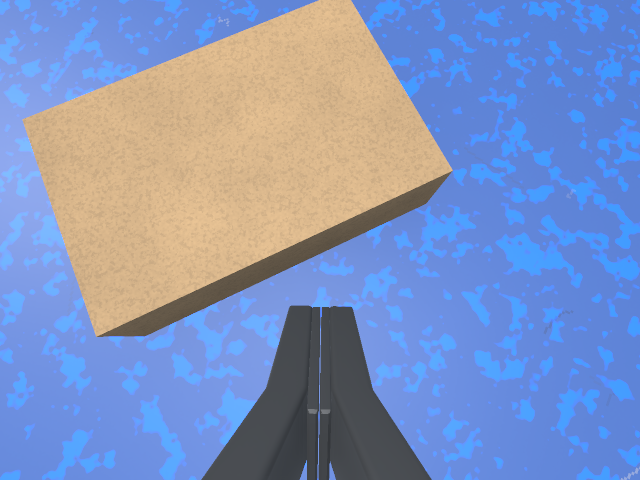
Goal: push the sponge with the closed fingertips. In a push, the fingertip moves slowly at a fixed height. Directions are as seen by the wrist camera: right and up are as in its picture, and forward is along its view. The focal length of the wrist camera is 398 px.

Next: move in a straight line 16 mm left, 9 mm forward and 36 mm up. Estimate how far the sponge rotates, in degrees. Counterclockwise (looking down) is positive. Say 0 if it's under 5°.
0

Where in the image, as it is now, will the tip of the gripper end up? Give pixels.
(263, 199)
